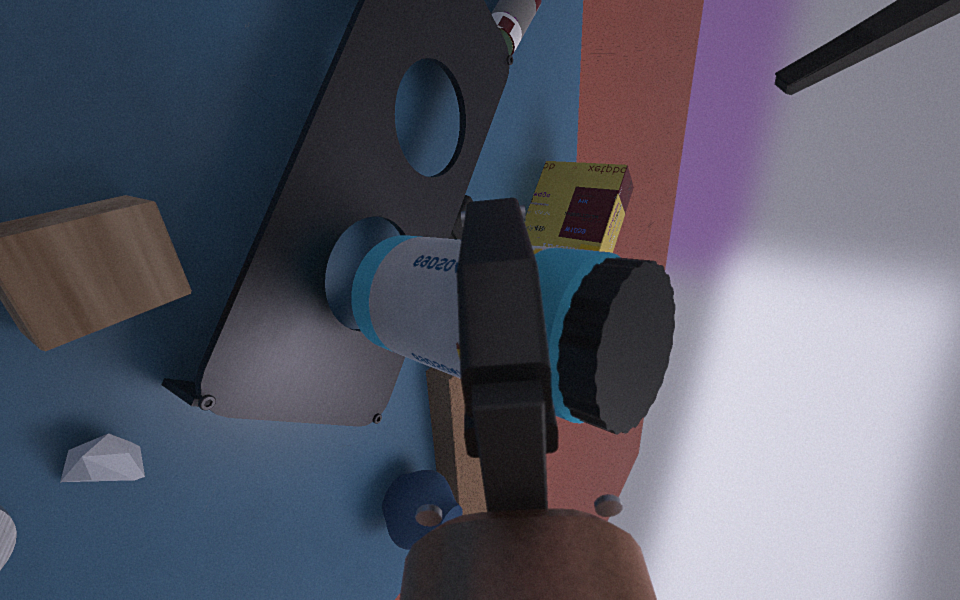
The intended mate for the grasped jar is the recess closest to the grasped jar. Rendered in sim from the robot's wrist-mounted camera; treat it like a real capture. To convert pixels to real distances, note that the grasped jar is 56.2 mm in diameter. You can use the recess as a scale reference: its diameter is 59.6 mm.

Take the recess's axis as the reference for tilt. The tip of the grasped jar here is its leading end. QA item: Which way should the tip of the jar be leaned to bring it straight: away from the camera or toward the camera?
The tip should be leaned 11° toward the camera.
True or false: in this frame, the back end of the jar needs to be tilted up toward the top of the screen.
False
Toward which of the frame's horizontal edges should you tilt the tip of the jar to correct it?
Toward the top edge
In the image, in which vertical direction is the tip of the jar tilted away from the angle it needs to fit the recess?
Down
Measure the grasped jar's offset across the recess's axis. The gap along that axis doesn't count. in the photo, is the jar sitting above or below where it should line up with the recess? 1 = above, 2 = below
2
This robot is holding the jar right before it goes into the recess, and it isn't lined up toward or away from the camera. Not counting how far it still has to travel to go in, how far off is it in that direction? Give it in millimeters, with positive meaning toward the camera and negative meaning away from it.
-2.1 mm
